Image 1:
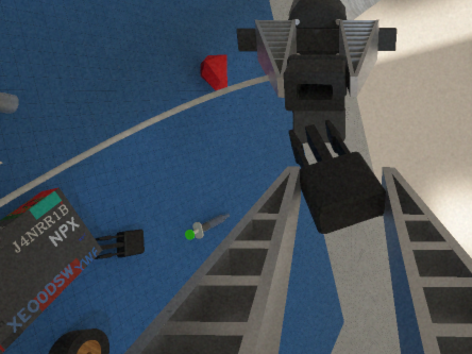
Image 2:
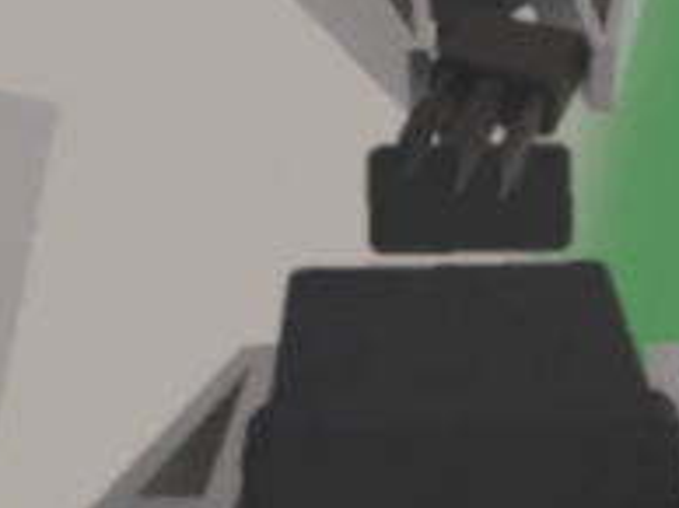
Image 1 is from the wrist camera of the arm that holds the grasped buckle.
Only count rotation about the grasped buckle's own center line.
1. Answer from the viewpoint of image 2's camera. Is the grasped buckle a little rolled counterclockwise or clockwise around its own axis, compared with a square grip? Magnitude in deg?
6° clockwise
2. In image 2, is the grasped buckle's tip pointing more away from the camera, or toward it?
Toward
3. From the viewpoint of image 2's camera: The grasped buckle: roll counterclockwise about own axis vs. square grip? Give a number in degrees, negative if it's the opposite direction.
-6
